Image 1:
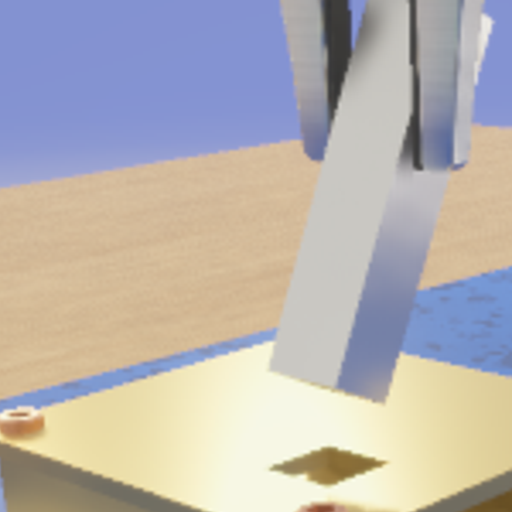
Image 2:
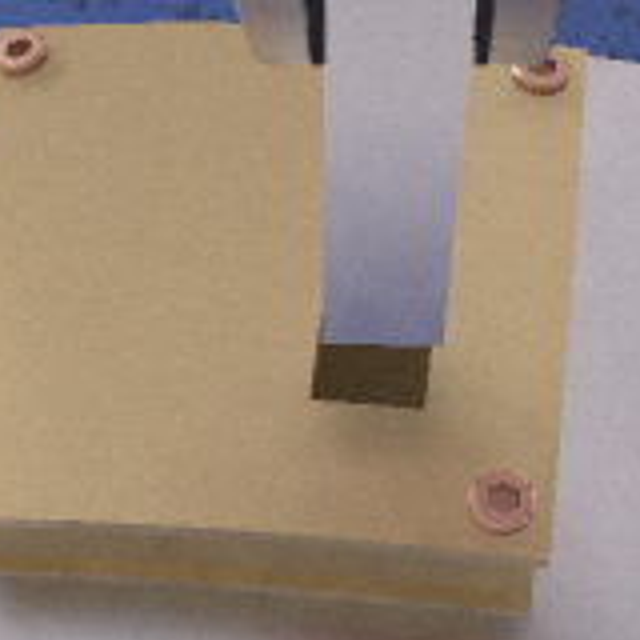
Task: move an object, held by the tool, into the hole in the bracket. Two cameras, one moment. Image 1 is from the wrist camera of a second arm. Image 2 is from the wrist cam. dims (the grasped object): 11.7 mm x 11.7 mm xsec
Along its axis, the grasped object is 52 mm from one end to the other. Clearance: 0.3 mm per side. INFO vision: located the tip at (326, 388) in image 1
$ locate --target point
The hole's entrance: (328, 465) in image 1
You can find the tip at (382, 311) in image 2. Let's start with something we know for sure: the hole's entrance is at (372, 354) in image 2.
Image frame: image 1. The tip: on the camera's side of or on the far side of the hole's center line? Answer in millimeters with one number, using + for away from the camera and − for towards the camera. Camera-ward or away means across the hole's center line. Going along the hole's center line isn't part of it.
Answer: -1.4
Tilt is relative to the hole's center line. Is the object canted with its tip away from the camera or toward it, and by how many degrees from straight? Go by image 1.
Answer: Tip toward the camera, 19°
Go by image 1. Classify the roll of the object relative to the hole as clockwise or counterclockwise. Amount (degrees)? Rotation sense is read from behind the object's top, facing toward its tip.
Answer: counterclockwise, 6°
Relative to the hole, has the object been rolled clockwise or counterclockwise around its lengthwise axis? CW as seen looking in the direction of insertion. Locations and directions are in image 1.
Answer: counterclockwise
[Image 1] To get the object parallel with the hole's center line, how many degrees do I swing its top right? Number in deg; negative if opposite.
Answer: -19
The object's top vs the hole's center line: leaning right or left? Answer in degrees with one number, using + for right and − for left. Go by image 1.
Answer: 19
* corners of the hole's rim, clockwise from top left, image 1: (264, 468), (328, 445), (391, 462), (327, 487)
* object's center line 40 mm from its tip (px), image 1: (408, 89)
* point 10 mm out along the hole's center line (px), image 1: (324, 394)
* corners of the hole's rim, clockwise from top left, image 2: (322, 301), (435, 311), (424, 409), (308, 400)
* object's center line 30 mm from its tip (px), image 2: (396, 41)
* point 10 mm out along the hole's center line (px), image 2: (371, 310)
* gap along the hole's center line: 11.3 mm
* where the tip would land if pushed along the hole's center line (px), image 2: (383, 360)
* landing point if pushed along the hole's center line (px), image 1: (330, 468)
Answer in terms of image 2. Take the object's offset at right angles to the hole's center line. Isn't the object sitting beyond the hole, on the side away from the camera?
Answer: No
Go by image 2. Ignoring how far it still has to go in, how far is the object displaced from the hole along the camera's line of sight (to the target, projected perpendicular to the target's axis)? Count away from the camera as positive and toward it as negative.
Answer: -0.8 mm
